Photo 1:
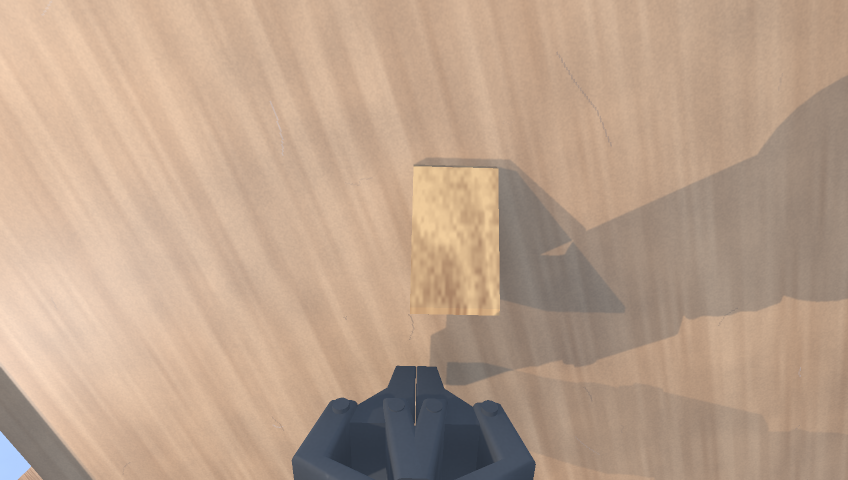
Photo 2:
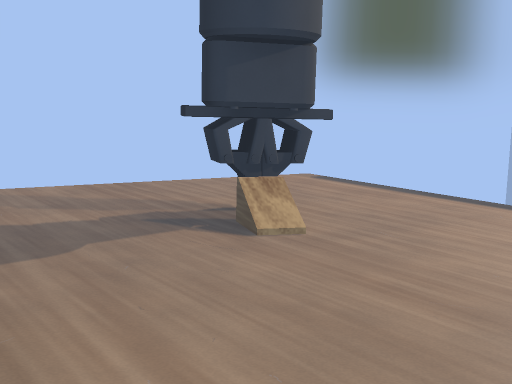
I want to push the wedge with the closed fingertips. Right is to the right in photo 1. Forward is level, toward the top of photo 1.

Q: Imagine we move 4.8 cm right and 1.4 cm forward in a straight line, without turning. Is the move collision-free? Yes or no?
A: Yes
